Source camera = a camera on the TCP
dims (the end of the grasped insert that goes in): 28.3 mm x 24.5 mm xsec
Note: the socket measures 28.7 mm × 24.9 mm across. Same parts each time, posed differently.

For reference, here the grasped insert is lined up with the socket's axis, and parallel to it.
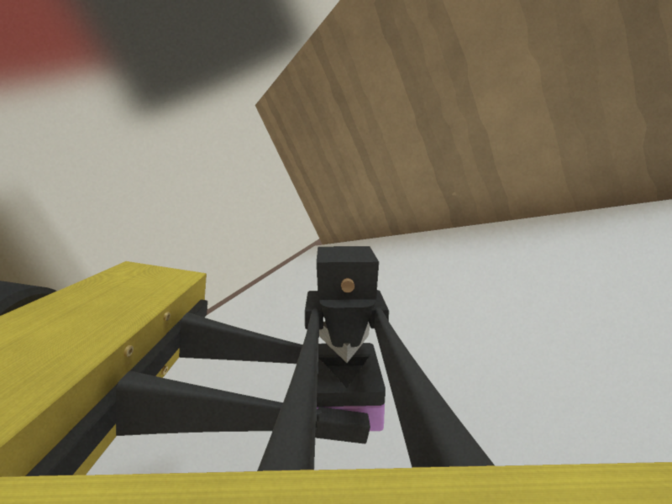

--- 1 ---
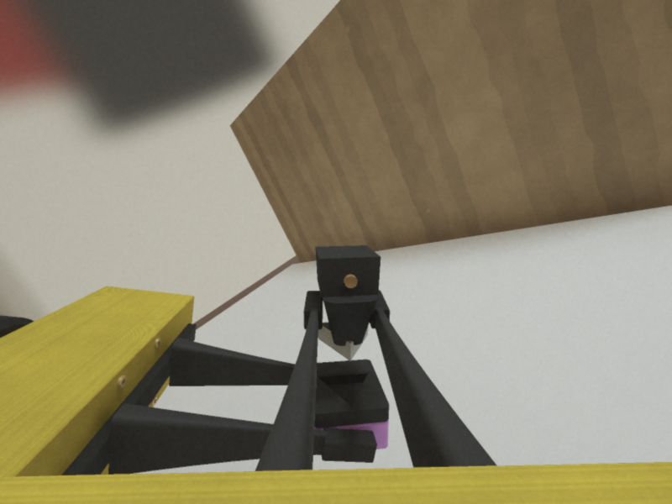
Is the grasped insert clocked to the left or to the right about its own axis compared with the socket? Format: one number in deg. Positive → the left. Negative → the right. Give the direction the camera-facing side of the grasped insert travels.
0
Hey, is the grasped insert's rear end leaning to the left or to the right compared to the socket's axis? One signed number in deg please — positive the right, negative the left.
0
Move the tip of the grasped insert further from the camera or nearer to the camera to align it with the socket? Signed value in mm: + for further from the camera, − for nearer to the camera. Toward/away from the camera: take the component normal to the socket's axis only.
0.0
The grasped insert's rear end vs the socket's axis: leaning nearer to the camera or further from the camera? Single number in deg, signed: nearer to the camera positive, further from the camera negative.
0
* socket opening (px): (345, 382)
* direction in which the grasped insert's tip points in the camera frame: [0.01, 0.98, 0.18]

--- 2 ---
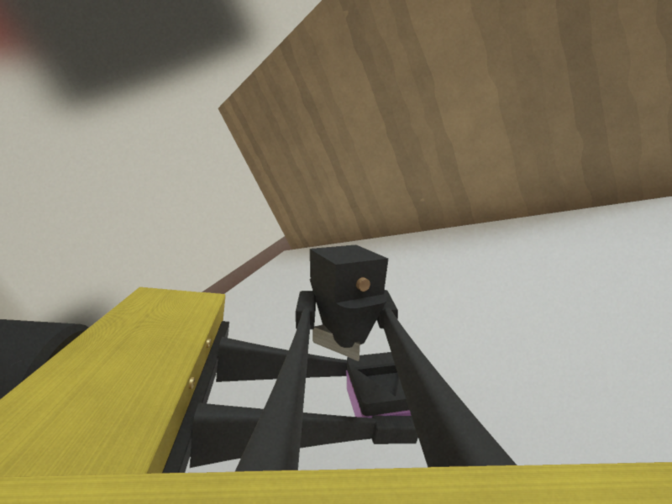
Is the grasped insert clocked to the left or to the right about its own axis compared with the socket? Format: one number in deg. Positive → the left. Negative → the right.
-17
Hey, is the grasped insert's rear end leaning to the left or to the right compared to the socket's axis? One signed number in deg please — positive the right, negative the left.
2
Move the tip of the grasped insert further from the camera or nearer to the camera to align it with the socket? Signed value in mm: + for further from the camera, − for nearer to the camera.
16.3
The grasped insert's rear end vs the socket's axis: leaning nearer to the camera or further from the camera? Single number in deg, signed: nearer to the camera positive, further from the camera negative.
-1
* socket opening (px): (383, 374)
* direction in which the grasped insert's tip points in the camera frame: [-0.04, 0.97, 0.23]
